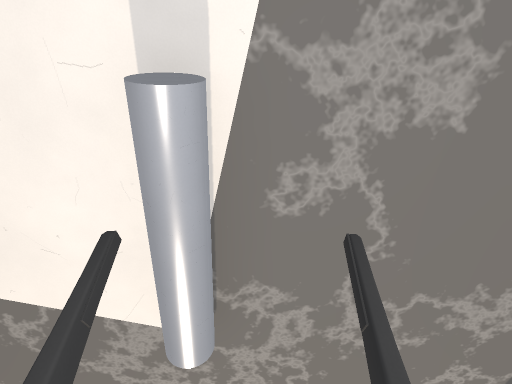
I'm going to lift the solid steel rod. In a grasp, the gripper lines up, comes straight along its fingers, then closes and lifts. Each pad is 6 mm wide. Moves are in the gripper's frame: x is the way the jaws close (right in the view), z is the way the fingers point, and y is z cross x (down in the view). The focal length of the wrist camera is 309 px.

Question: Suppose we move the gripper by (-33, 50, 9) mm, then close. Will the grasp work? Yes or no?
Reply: No

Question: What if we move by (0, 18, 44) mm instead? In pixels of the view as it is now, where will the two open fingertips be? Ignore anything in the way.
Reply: (158, 181) and (321, 183)

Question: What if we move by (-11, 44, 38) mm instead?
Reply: (147, 221) and (296, 222)

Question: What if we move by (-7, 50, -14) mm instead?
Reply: (129, 323) and (310, 326)

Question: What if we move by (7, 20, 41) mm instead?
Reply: (172, 188) and (336, 189)

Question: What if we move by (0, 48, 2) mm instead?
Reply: (153, 286) and (322, 289)

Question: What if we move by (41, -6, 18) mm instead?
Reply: (233, 188) and (447, 191)

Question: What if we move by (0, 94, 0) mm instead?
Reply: (171, 323) and (310, 326)

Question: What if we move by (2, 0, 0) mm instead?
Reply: (125, 235) and (350, 237)
